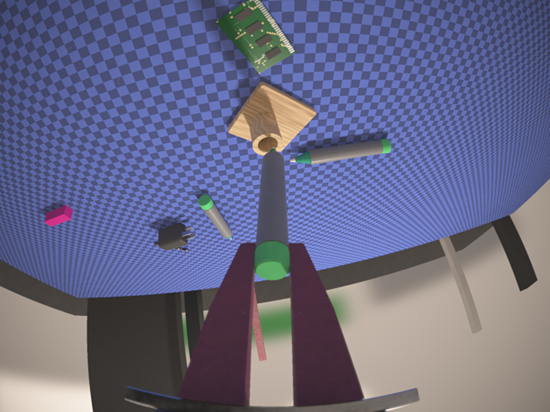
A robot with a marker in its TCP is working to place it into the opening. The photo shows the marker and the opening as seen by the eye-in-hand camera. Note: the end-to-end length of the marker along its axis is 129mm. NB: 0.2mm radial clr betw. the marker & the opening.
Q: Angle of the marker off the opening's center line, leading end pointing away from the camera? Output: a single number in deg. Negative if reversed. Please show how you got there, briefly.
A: If it were straight, the marker would be seen about 46° from end-on
It's seen about 27° from end-on
Its tail end leans 46 - 27 = 19° toward the camera, so its leading end points away from the camera
Answer: 19

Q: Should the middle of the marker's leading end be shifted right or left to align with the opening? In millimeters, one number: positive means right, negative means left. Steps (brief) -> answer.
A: Leading end at (273, 147), opening at (267, 144)
Gap along the axis ≈ 5.7 mm
Pushed straight in, it lands at (272, 143)
Its miss has a component of 4.6 px right
Scale that way ≈ 1.12 px/mm
Offset = 4.6 / 1.12 = 4.1 mm
Answer: -4.1

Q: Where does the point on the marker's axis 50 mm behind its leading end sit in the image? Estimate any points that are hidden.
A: (272, 179)

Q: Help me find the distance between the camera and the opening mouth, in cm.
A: 22.9 cm

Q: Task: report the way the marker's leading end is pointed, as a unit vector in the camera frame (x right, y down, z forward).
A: [0.00, -0.64, 0.77]

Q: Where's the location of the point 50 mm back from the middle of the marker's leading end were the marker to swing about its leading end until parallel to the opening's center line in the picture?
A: (284, 193)
